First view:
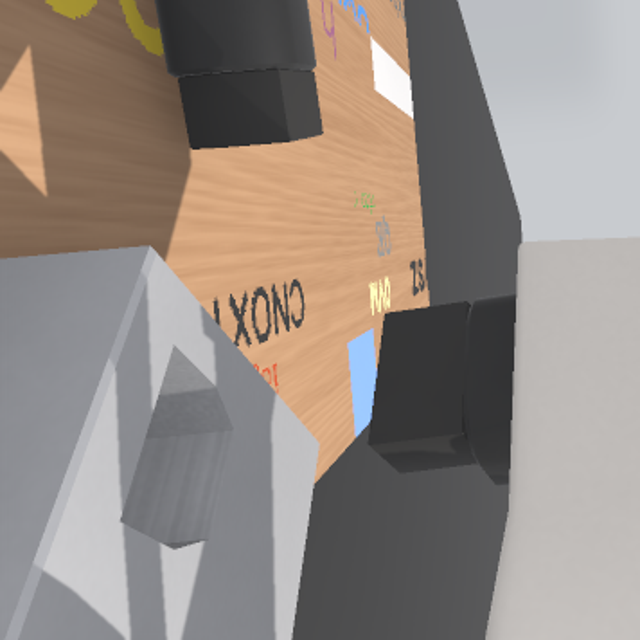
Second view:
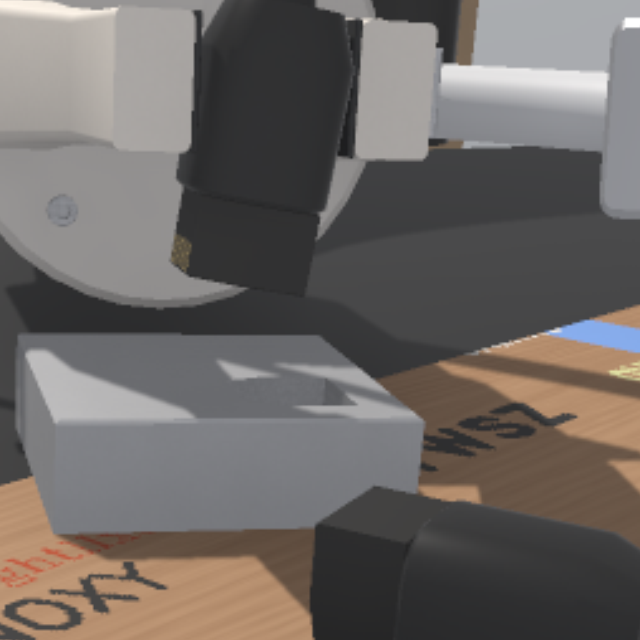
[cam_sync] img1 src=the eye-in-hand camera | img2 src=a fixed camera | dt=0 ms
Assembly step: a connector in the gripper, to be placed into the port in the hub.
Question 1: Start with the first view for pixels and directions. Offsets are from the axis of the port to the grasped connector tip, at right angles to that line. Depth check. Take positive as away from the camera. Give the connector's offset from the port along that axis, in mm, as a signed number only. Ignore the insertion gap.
+13.3

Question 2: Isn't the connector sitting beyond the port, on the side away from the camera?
Yes

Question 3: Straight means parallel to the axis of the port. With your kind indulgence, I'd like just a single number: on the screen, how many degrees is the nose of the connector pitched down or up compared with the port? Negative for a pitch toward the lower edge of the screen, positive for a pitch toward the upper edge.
-2°

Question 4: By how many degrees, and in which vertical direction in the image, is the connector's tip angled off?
2° down

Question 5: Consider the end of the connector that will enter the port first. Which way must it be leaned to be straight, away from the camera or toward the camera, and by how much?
Toward the camera, 8°
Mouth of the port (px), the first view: (189, 456)
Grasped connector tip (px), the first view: (399, 402)
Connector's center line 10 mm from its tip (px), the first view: (483, 391)
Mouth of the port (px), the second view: (289, 390)
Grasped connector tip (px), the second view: (233, 278)
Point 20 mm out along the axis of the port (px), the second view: (300, 244)
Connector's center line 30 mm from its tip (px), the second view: (279, 33)
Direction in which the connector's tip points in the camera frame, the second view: [-0.18, 0.94, 0.28]
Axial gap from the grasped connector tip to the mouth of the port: 16.9 mm
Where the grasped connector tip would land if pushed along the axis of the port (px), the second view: (225, 407)
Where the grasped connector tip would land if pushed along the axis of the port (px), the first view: (251, 417)
